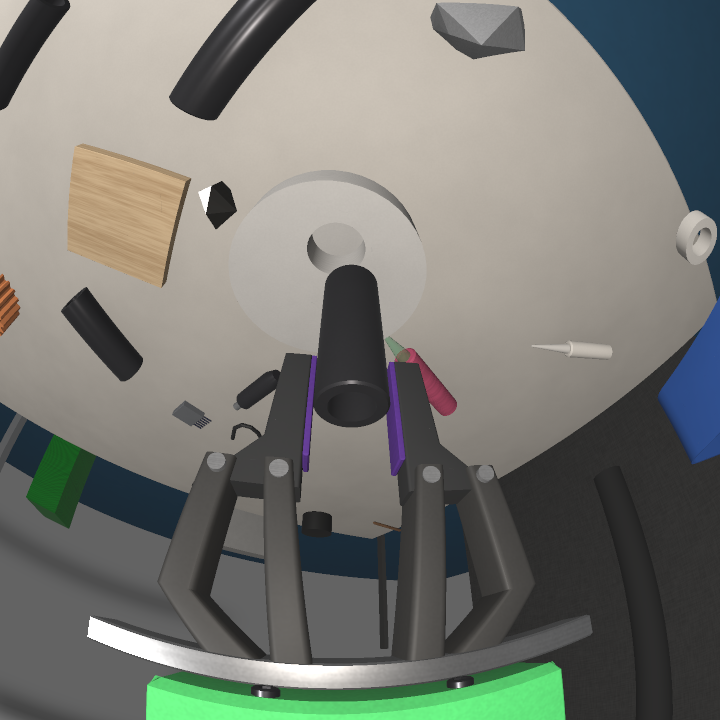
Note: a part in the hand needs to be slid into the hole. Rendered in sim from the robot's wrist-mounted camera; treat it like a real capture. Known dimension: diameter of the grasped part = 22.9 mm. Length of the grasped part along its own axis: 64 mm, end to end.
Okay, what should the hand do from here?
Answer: Shift the part 0.0075 m to the left and 0.0168 m toward the viewer. Then guide it straight in.
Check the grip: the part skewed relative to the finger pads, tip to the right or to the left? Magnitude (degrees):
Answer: 0°
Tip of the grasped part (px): (351, 287)
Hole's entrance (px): (336, 249)
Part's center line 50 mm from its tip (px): (351, 372)
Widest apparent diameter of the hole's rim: 58 px
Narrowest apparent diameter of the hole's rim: 52 px
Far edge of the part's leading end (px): (349, 308)
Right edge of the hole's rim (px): (365, 251)
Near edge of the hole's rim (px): (337, 222)
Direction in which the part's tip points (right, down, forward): [-0.02, -0.71, 0.70]
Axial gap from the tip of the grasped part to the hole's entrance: 0.0020 m
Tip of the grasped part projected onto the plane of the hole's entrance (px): (351, 285)
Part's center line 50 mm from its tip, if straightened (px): (349, 370)
